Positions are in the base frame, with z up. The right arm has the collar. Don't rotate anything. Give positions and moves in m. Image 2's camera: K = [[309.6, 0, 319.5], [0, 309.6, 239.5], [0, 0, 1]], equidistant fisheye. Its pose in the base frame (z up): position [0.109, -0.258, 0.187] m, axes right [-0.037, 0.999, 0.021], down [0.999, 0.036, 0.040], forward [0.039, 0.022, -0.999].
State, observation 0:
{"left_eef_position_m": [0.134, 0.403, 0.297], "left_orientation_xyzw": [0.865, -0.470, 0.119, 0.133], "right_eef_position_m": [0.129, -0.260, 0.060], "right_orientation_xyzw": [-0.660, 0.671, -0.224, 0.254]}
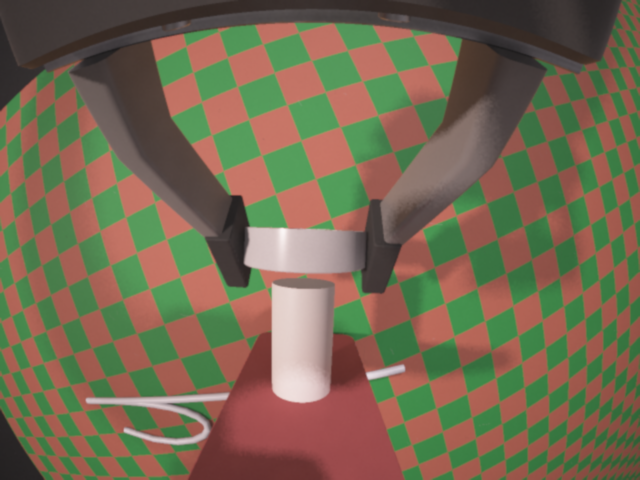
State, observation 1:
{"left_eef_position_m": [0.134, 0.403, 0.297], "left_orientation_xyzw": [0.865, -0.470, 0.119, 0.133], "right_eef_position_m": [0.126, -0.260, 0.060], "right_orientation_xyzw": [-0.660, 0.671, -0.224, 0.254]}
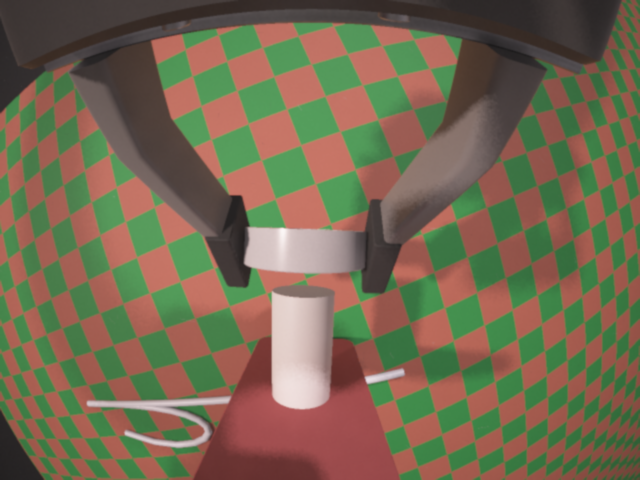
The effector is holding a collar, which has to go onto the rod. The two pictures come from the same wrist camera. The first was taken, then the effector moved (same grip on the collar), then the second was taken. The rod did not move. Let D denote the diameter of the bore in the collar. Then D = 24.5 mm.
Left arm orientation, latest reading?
[0.865, -0.470, 0.119, 0.133]

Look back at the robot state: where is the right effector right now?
[0.126, -0.260, 0.060]

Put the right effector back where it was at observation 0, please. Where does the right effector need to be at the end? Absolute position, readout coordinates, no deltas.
[0.129, -0.260, 0.060]
